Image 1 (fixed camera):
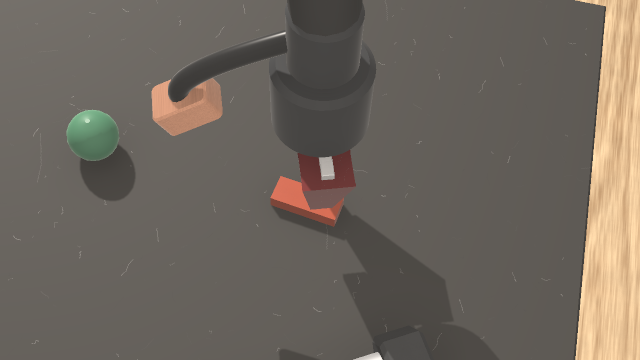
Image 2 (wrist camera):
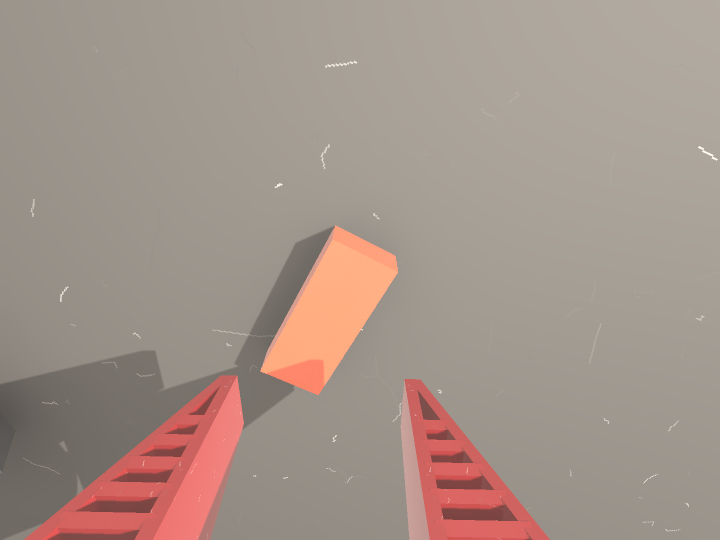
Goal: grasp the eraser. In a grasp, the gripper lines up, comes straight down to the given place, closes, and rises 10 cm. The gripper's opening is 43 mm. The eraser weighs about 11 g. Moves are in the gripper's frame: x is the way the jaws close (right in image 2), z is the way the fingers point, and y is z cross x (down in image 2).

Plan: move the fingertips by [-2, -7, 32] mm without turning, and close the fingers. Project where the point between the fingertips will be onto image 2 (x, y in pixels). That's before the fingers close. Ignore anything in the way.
[324, 315]

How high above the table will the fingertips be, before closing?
6 mm

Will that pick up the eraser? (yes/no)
yes

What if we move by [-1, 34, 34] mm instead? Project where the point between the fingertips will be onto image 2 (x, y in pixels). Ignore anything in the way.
[329, 405]

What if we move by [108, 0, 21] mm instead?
[675, 360]
